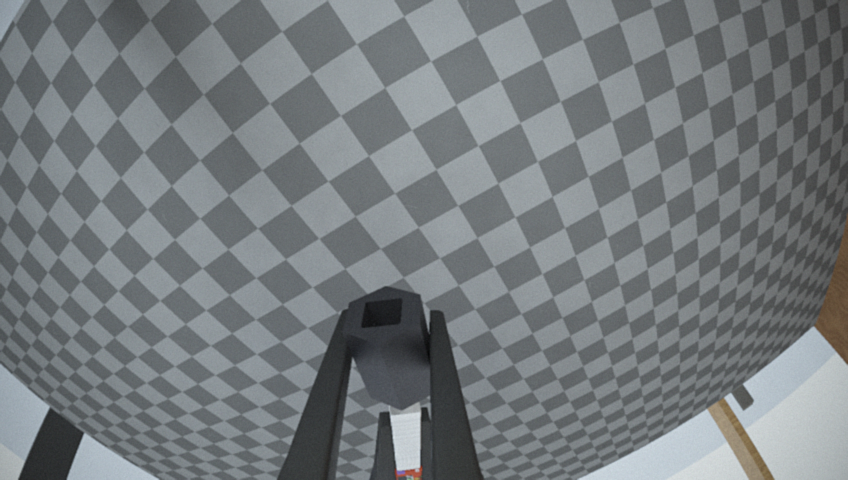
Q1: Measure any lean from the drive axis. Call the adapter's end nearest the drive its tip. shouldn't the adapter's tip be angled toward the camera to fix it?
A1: no

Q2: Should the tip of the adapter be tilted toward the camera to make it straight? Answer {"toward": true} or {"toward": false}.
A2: {"toward": false}

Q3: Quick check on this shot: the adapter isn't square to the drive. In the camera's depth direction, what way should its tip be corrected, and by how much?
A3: Away from the camera, 4.8°

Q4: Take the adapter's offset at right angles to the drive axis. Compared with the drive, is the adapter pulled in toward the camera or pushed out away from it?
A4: Pulled in

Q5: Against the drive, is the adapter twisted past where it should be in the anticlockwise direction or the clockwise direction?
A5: clockwise

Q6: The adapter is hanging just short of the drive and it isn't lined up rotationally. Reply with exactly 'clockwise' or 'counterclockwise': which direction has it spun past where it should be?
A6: clockwise

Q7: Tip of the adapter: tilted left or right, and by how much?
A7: Right by 9.8°

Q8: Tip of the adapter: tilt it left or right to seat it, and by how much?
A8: Left by 9.8°

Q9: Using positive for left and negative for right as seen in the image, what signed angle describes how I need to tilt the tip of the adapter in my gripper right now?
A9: 9.8°
